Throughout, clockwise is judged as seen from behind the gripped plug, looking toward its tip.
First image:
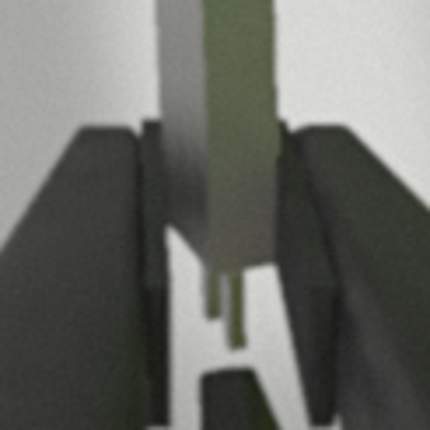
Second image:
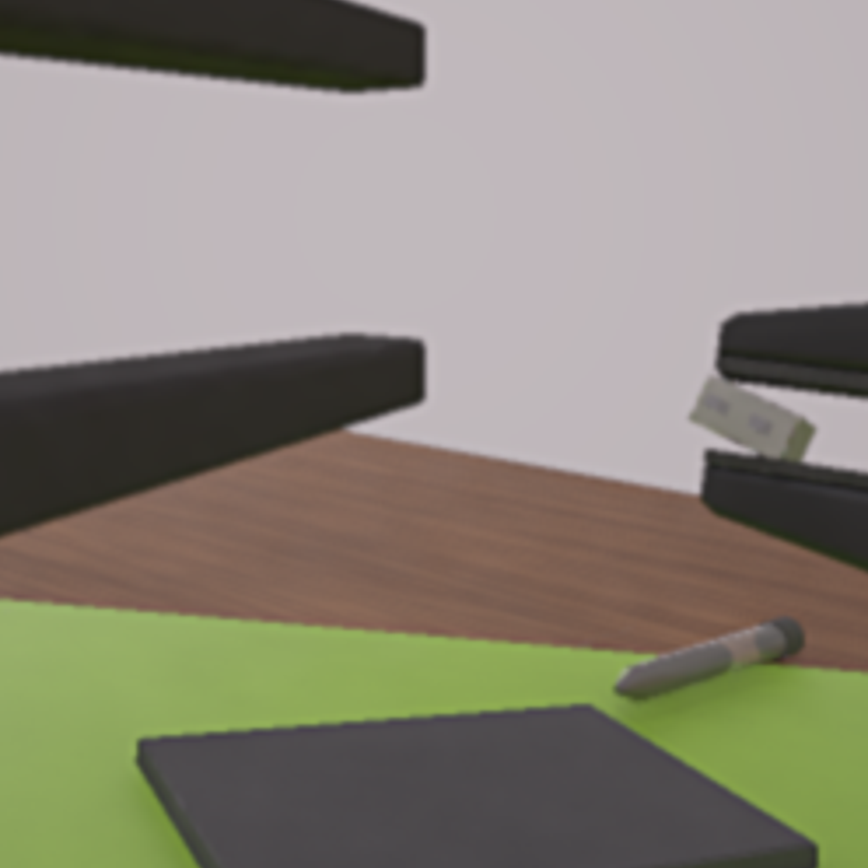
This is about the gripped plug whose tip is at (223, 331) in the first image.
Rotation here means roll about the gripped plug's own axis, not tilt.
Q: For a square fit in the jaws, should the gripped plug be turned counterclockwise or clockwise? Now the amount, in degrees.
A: 18° clockwise
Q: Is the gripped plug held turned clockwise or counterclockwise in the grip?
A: counterclockwise
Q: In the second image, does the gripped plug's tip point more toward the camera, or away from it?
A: toward
